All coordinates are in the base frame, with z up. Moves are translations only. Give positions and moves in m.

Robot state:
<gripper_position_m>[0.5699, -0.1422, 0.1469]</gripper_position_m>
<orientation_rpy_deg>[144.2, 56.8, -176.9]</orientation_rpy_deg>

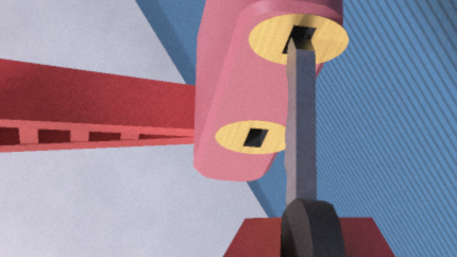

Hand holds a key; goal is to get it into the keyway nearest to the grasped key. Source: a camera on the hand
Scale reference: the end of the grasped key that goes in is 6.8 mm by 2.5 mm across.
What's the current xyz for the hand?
[0.5699, -0.1422, 0.1469]
